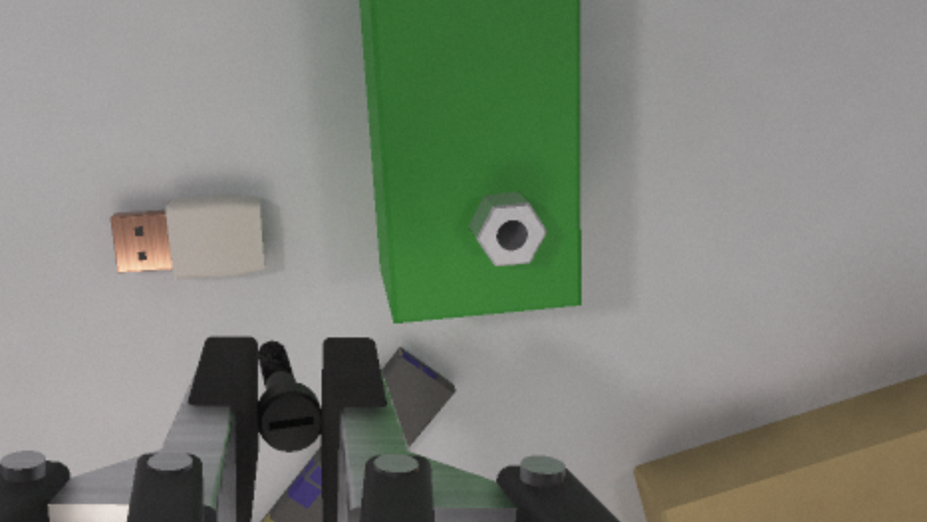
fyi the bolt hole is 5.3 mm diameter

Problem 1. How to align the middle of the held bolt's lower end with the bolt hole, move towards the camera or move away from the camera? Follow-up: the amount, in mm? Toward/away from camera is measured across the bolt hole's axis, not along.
7.0 mm towards
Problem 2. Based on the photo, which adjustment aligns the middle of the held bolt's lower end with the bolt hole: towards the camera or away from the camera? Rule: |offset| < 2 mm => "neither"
Towards
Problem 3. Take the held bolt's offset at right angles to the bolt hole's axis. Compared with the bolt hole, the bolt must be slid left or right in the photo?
Right
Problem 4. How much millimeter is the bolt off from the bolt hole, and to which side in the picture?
44.2 mm to the left
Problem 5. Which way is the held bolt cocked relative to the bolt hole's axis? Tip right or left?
Left
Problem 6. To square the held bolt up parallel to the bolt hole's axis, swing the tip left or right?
Right
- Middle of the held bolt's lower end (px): (271, 353)
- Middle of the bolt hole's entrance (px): (512, 235)
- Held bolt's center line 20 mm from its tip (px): (283, 395)
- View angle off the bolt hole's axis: 17 deg
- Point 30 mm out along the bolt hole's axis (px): (550, 282)
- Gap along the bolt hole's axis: 6.0 mm
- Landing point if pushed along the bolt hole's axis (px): (272, 342)
